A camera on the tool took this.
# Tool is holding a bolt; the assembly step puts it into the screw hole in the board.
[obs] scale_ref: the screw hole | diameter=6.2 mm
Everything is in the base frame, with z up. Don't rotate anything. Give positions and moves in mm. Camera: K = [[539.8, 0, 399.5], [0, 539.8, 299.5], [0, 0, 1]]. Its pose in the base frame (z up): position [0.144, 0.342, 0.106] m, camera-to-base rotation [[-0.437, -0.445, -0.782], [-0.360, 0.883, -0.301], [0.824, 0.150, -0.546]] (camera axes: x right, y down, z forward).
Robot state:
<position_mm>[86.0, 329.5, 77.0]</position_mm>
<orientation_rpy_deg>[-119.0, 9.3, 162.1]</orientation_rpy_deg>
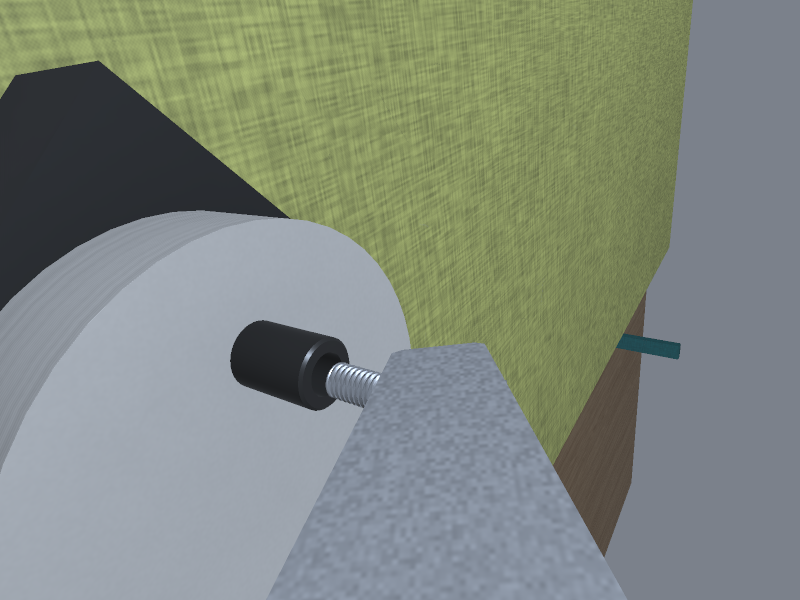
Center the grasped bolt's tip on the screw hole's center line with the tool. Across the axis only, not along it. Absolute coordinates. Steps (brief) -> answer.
Now at [86.0, 329.5, 77.0]
Move by [-0.1, -0.3, 0.0]
x: 86.0 - 0.1 = 85.9
y: 329.5 - 0.3 = 329.2
z: 77.0 + 0.0 = 77.0
Answer: [85.9, 329.2, 77.0]
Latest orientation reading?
[-119.0, 9.3, 162.1]
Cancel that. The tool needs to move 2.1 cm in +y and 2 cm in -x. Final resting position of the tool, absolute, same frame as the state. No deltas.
[66.0, 350.5, 77.0]
